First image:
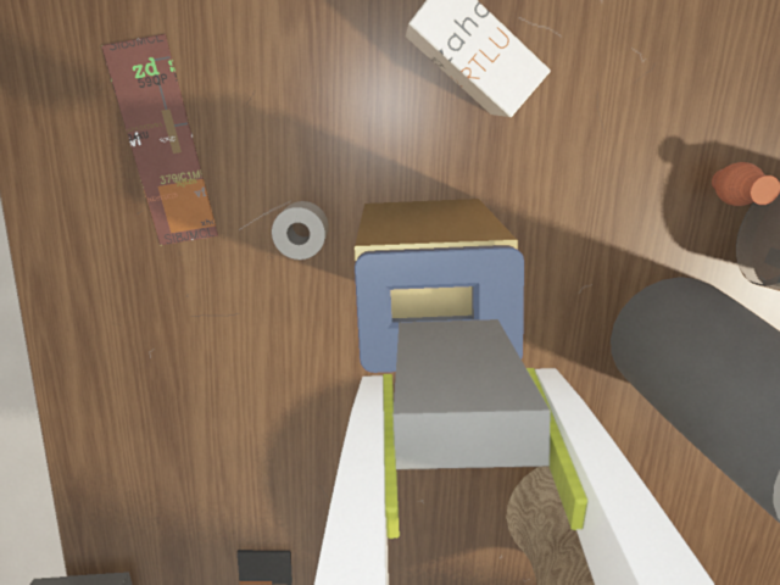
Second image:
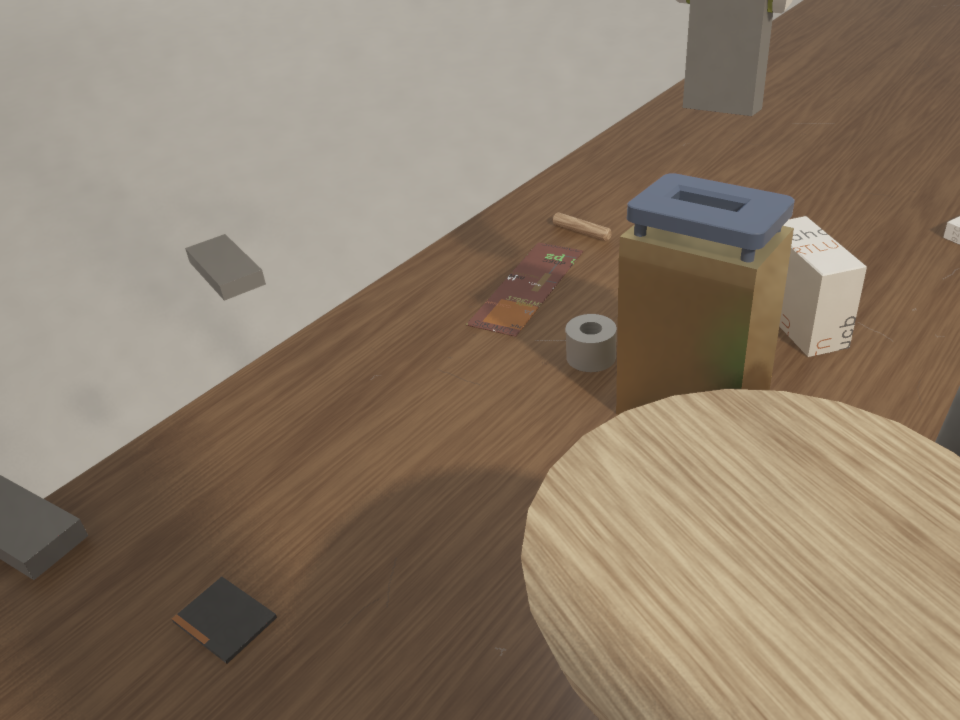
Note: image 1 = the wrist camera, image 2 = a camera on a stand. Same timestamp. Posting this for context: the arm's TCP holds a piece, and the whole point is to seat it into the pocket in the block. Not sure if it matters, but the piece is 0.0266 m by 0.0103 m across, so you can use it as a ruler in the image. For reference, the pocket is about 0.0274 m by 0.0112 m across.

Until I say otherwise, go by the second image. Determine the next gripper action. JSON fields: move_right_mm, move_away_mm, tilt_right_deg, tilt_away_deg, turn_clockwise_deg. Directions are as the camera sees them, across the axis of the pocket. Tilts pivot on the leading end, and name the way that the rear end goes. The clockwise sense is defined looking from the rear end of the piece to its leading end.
{"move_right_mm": -1.7, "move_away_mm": 0.5, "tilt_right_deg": 1, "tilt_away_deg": -2, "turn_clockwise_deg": 0}
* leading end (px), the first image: (448, 339)
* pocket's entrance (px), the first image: (432, 305)
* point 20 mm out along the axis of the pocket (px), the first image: (437, 323)
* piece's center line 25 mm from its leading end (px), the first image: (456, 371)
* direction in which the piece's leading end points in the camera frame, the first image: [0.03, -0.22, 0.98]
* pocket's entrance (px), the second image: (707, 197)
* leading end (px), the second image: (721, 108)
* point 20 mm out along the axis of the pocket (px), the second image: (712, 148)
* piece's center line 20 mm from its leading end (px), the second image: (727, 52)
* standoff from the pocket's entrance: 35.7 mm
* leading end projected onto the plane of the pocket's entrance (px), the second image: (711, 198)
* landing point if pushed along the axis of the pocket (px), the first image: (438, 305)
